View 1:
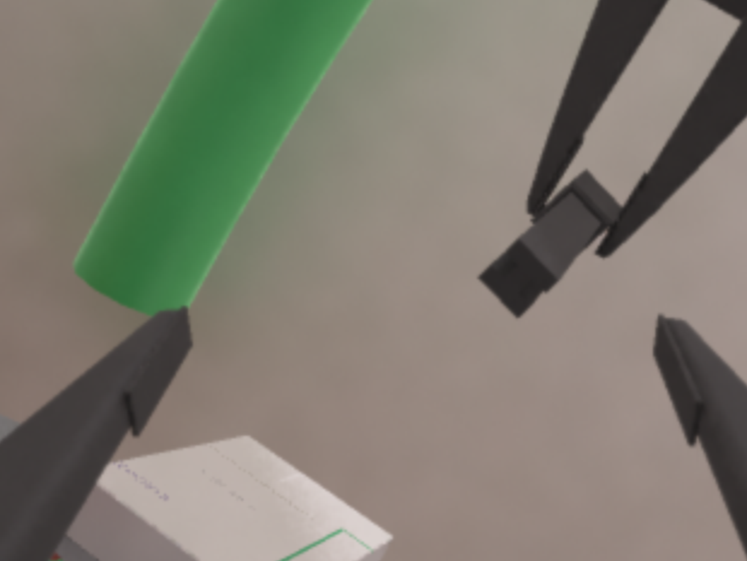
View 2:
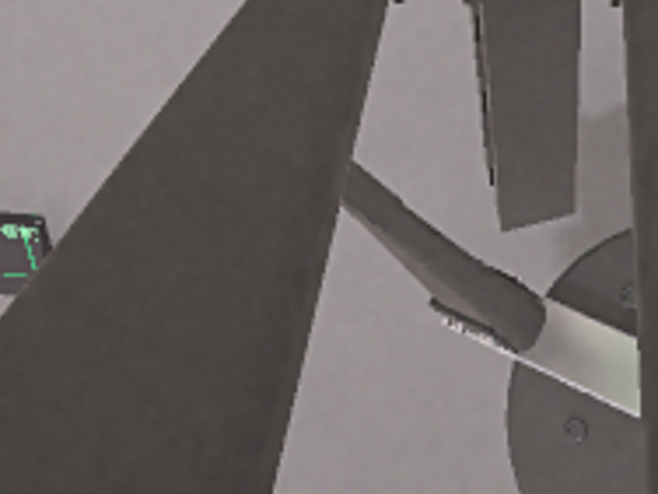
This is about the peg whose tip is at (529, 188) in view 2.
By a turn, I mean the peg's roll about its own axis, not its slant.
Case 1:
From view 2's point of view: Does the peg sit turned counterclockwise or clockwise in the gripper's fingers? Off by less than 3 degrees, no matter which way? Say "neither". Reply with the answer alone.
counterclockwise
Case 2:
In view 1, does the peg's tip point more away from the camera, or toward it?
toward
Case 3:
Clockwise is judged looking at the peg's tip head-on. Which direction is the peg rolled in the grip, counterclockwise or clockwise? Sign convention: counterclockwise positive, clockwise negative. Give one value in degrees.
-16
